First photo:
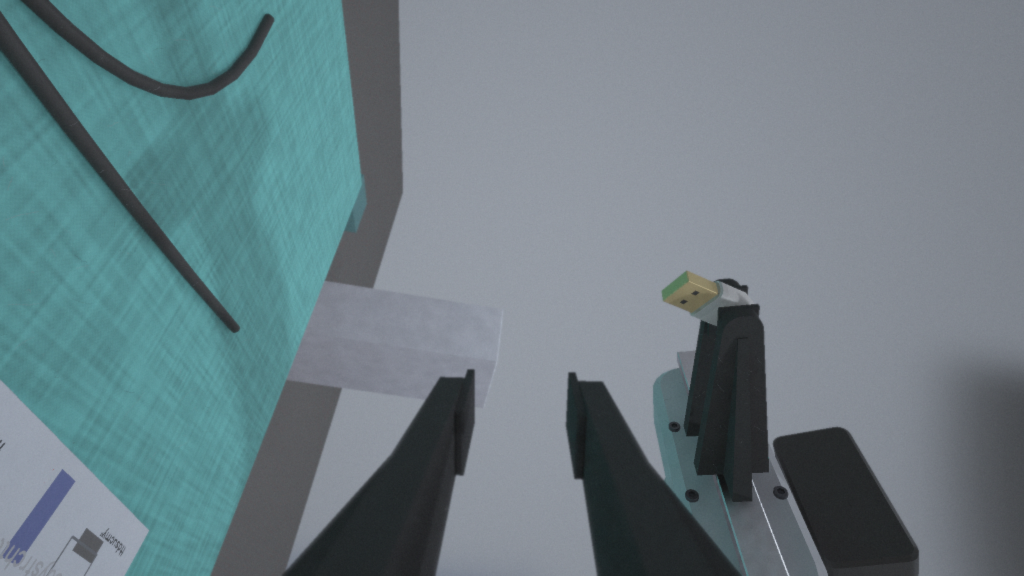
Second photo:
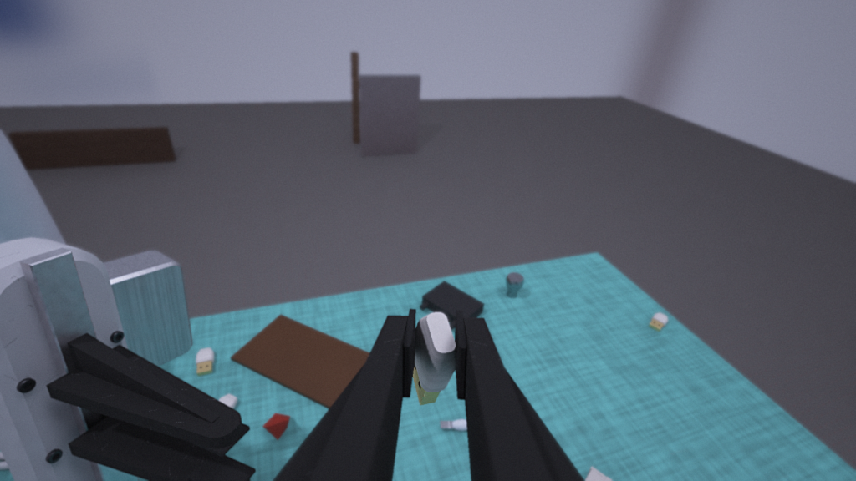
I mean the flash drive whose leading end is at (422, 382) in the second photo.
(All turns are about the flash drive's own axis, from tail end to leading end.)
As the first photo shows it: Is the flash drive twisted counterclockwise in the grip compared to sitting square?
No
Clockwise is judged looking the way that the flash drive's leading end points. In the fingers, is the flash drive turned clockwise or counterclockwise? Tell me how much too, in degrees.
17° counterclockwise
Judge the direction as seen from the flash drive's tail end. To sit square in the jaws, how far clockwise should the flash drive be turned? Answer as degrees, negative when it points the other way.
+17
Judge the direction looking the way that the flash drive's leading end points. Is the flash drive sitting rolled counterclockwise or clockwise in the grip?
Counterclockwise
